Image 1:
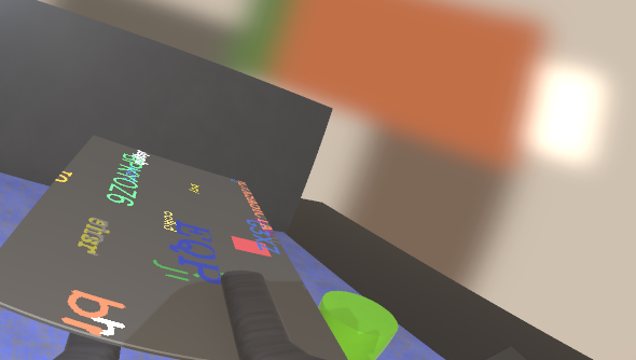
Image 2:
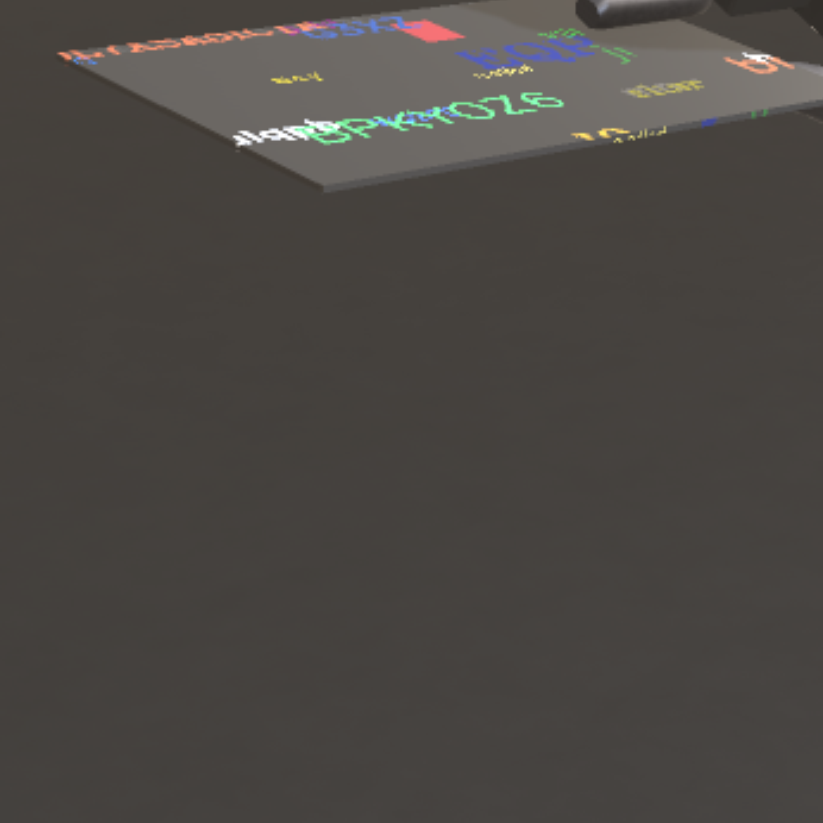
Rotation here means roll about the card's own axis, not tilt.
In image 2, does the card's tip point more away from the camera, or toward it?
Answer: Toward
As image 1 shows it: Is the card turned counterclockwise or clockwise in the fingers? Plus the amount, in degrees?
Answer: Clockwise, 20 degrees
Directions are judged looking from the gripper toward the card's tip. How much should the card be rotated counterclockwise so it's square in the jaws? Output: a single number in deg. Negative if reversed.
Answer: 20
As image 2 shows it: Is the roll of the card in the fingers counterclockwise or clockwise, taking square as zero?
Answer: Counterclockwise
